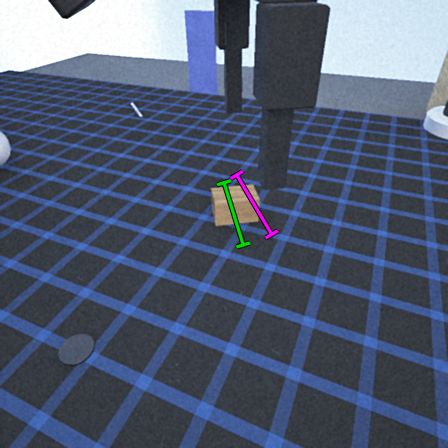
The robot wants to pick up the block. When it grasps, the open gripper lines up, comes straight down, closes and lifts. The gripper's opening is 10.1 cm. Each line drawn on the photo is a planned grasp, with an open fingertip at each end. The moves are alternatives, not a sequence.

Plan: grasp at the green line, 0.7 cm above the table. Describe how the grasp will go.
It's held firmly, and lifts cleanly.

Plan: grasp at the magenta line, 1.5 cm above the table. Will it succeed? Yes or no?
Yes

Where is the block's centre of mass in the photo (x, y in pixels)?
(234, 204)
